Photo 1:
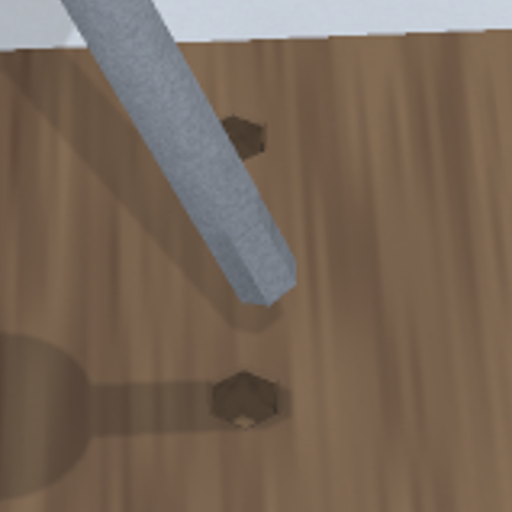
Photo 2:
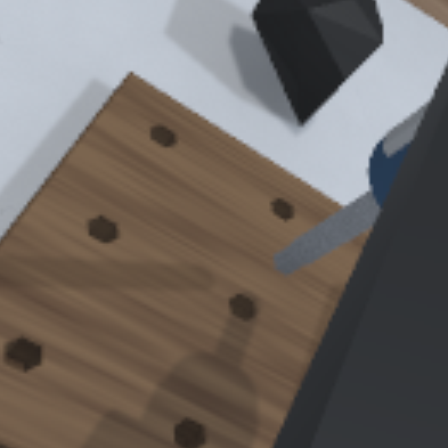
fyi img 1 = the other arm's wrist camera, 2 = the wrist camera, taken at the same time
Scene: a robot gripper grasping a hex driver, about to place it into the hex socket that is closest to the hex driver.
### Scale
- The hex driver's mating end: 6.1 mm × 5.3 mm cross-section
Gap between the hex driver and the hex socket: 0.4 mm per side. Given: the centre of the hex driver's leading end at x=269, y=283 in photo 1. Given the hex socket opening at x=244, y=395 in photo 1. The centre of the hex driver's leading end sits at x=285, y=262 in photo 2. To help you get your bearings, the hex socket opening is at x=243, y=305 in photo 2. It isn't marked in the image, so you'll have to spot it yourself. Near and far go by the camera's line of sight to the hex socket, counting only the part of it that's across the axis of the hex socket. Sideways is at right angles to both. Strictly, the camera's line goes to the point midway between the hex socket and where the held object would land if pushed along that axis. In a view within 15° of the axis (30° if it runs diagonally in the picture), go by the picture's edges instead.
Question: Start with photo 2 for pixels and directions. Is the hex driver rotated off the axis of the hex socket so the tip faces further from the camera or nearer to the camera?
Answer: further
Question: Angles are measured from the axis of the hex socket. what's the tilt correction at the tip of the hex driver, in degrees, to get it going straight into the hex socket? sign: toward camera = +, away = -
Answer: +23°
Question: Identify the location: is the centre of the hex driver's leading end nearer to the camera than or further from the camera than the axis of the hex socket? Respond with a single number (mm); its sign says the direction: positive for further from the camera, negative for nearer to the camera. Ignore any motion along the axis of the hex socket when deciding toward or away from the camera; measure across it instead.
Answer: +1.9
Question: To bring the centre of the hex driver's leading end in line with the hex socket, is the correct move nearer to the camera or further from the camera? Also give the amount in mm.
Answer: nearer, 1.9 mm
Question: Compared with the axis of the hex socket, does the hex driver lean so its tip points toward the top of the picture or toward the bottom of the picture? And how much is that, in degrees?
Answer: up, 5°
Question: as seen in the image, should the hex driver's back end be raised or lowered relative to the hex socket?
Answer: it should be raised.
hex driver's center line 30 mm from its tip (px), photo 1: x=128, y=39
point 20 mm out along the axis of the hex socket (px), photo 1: x=248, y=250
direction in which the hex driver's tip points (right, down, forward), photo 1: [0.46, 0.50, 0.74]
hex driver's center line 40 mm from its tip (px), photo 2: x=364, y=212
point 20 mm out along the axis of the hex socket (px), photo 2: x=294, y=257
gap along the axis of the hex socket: 15.7 mm
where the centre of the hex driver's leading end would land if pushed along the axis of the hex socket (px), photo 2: x=246, y=299
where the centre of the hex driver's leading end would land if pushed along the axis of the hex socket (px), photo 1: x=265, y=396
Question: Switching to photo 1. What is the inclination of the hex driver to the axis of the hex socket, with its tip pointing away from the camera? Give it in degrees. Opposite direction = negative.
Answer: -1
